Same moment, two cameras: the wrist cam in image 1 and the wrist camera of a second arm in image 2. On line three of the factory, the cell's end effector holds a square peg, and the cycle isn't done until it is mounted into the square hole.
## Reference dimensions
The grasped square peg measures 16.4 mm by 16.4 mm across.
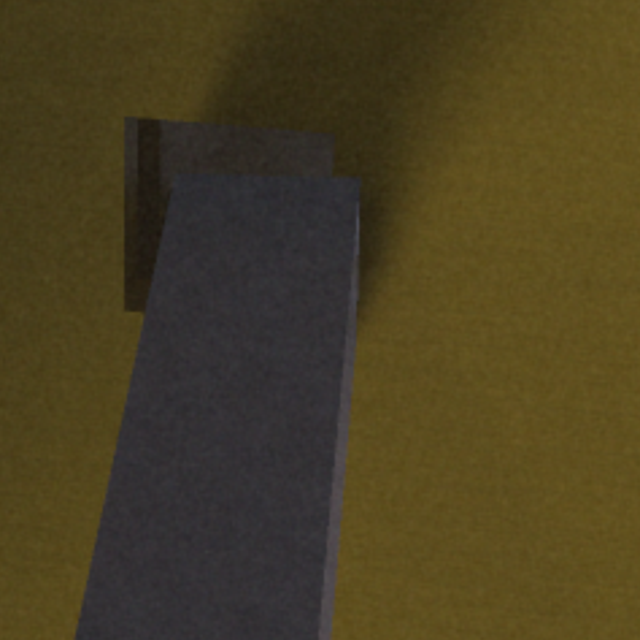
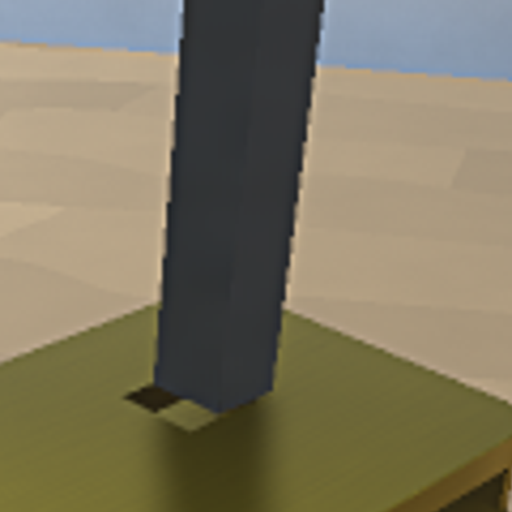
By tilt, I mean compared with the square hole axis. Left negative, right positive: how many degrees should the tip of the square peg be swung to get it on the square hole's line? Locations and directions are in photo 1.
3.8°
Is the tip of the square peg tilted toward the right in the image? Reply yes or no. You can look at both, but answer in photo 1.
no
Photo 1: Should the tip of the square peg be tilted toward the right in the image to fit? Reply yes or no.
yes
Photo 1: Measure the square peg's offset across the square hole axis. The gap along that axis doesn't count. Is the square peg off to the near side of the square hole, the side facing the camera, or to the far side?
far
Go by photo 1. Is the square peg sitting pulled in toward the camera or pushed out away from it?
Pushed out away from the camera, 1 mm.
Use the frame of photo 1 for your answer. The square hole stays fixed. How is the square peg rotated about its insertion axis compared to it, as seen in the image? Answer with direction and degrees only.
counterclockwise 2.0 degrees
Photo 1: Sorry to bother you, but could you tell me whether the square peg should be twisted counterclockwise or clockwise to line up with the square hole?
Clockwise
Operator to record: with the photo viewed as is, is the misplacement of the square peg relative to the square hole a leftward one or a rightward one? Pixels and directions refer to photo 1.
Rightward
